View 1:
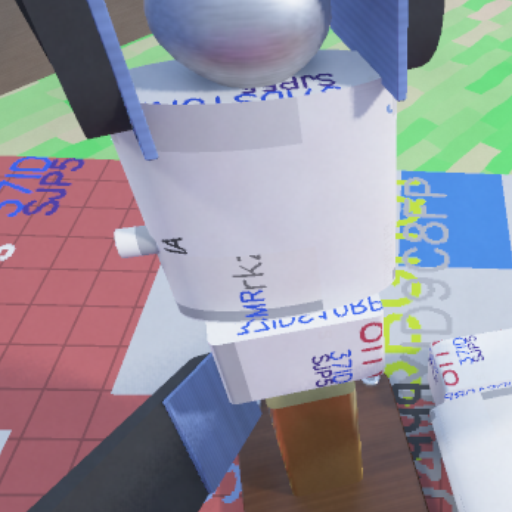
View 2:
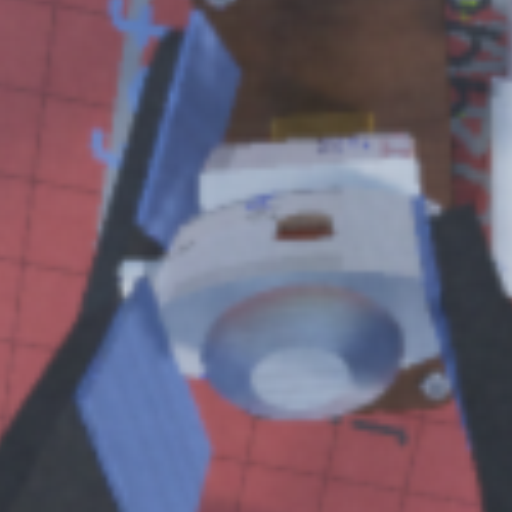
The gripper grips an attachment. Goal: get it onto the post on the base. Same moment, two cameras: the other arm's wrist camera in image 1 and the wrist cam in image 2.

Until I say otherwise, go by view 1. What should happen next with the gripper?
It's lined up and straight, so guide it straight on.
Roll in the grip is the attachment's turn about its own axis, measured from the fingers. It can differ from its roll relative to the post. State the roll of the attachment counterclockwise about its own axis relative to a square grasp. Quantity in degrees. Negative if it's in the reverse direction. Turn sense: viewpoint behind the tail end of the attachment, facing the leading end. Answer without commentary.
-12
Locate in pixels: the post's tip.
(309, 385)
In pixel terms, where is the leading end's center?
(302, 352)
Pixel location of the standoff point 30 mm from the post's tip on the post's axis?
(291, 288)
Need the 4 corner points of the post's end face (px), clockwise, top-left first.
(262, 379), (349, 361), (357, 392), (267, 410)
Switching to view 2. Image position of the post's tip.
(318, 187)
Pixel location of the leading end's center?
(315, 203)
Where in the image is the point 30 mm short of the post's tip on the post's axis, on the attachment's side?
(313, 237)
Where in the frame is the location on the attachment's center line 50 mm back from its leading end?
(306, 306)
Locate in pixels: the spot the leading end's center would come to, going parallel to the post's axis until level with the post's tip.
(317, 186)
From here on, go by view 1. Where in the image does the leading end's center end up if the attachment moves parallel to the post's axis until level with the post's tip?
(308, 385)
